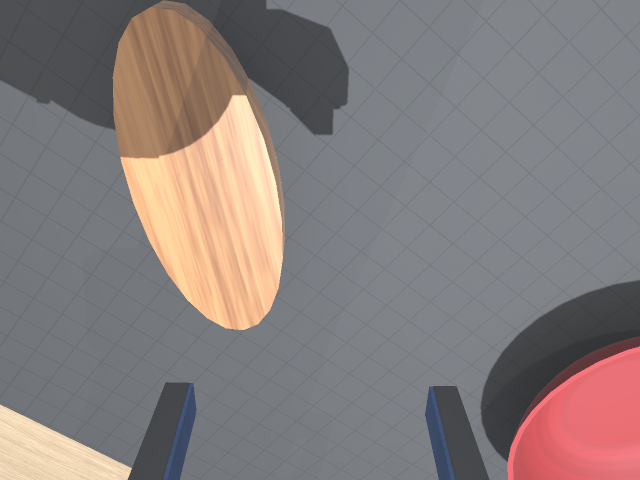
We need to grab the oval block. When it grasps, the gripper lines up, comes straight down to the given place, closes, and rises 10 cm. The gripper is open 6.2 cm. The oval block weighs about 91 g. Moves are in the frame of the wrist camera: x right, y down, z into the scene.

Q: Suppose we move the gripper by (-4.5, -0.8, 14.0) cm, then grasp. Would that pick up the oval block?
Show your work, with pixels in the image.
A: Open fingertips: (167, 305) and (288, 307)
Their height above the table: 0.8 cm
Way in: clear.
The fingers overlap it by 1.1 cm from their tips.
They meet a corner or a slope.
That's too steep for friction to hold.
Answer: No.

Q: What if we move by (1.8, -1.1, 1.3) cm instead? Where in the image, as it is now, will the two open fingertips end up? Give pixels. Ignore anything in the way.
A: (265, 345) and (479, 348)
